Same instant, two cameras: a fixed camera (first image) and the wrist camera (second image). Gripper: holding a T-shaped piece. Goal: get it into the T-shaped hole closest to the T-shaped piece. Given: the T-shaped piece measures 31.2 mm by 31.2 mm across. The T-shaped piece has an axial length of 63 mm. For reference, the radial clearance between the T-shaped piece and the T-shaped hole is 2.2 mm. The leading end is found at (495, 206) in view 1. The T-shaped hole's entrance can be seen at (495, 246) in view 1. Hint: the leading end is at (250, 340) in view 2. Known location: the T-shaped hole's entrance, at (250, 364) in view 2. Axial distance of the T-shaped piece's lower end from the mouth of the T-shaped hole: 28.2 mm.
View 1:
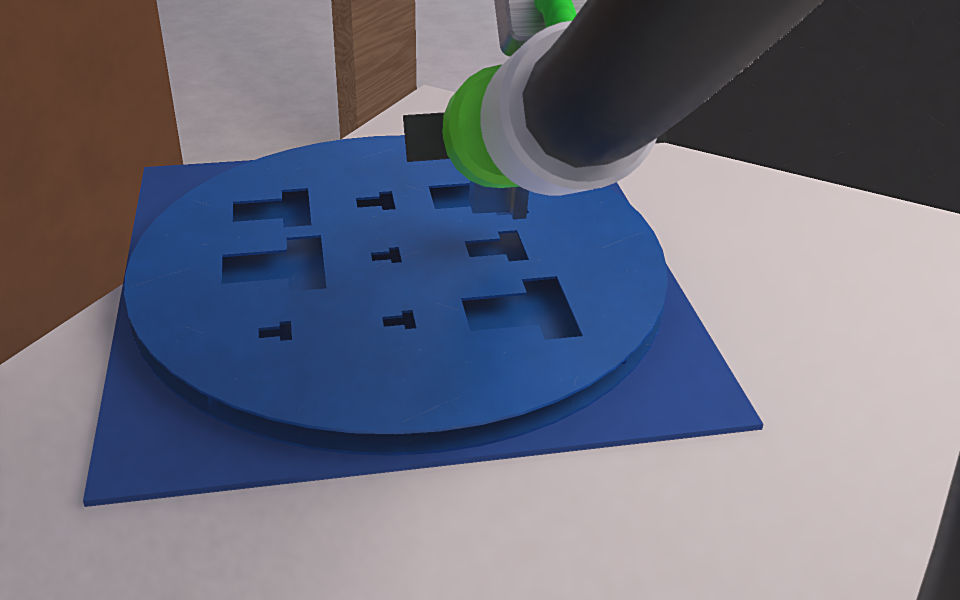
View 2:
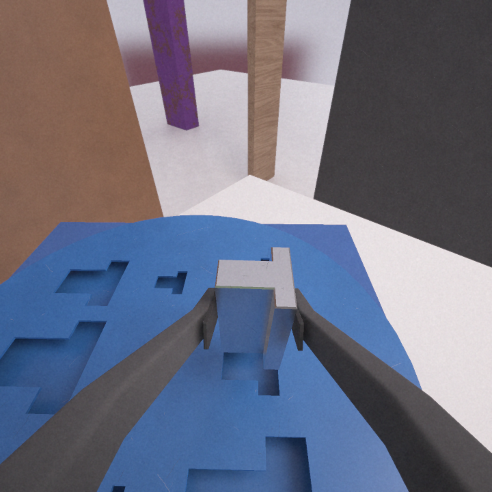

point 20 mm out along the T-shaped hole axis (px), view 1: (495, 219)
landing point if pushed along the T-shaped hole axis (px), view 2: (250, 362)
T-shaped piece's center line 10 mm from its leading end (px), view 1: (496, 192)
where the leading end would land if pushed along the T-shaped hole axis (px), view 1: (494, 245)
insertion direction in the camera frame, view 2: [0.01, 0.74, 0.67]
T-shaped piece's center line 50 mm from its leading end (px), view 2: (253, 291)
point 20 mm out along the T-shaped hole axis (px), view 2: (250, 350)
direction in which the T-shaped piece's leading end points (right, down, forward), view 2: [-0.02, 0.70, 0.72]
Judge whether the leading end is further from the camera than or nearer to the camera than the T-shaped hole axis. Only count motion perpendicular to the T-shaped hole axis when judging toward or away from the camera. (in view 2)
further
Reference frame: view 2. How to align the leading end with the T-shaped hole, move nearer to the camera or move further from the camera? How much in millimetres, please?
nearer, 1.4 mm
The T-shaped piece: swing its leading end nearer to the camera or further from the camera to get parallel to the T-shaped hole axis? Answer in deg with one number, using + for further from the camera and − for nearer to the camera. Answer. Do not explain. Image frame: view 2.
-3.9
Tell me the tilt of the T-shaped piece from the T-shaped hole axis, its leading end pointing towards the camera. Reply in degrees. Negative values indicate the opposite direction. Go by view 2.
-3.9
